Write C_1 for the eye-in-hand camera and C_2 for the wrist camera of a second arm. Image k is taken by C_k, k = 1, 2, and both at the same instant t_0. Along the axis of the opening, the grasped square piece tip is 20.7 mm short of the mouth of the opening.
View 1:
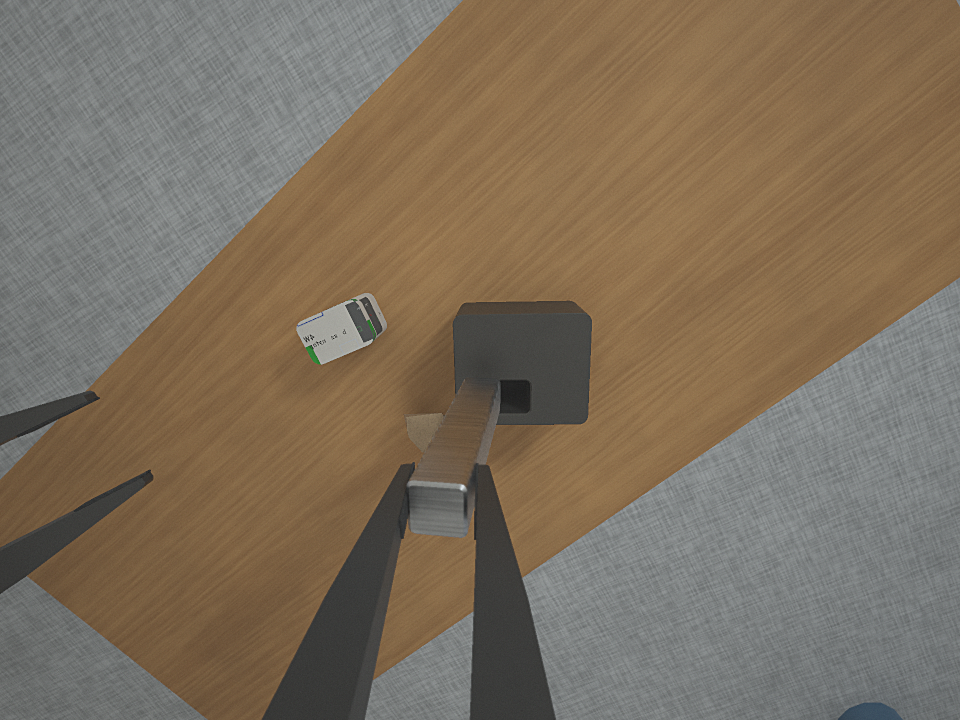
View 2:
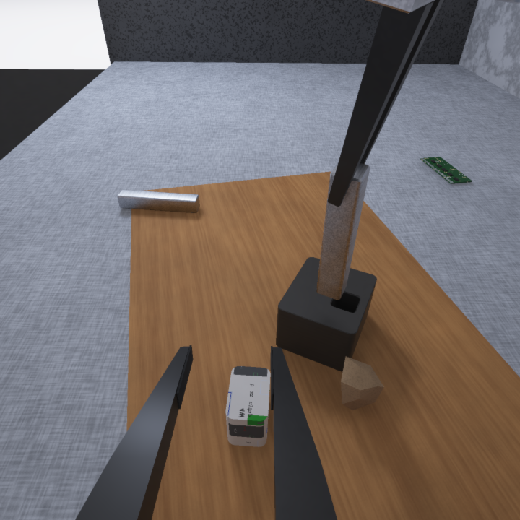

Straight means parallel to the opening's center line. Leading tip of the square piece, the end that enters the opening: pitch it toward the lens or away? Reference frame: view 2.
Toward the lens

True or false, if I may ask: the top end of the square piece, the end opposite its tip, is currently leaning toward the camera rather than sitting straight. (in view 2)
True

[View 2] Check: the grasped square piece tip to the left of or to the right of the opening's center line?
left

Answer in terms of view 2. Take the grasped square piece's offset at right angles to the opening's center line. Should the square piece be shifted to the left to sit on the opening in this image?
No

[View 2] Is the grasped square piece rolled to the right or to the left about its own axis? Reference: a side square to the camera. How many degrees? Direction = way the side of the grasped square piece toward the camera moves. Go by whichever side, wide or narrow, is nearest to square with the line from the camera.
left, 13°

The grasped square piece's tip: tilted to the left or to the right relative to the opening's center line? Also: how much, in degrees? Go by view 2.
0°

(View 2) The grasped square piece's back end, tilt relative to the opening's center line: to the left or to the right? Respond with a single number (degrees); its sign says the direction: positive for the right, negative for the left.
0

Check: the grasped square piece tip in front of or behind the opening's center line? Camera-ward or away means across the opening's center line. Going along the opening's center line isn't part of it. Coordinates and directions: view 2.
in front

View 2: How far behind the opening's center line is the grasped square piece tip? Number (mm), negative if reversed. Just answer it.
-13.0

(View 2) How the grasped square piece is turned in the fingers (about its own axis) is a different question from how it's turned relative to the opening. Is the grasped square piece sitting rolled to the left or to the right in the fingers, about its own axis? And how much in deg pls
0°

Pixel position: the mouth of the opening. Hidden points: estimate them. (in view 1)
(512, 397)

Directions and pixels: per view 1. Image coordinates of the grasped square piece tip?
(482, 394)

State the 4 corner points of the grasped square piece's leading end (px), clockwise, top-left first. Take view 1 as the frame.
(466, 378), (498, 379), (498, 410), (466, 408)

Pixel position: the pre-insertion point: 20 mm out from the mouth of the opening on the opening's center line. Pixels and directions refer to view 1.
(513, 412)

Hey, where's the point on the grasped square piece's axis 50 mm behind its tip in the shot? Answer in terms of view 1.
(463, 441)

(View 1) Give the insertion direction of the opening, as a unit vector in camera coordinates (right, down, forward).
[0.04, -0.26, 0.96]

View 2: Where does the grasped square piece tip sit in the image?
(331, 288)

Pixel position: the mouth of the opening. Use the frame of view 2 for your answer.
(345, 300)

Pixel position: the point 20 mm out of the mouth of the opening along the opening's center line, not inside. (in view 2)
(350, 280)

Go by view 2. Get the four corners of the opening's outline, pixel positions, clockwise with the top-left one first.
(337, 289), (361, 297), (354, 312), (330, 304)

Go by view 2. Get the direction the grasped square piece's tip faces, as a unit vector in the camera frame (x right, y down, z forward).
[0.02, 0.71, 0.70]

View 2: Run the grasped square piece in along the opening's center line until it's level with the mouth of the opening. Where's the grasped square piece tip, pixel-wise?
(327, 309)

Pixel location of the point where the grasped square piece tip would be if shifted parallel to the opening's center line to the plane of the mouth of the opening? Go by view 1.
(483, 381)

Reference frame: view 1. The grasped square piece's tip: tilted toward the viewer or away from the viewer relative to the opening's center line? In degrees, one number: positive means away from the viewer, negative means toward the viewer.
-1

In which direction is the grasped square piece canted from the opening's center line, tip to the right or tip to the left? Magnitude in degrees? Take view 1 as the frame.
right, 6°

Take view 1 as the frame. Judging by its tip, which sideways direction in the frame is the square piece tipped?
Right

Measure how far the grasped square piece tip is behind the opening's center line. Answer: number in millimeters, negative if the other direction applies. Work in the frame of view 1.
-9.1

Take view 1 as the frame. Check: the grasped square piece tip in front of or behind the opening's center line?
in front
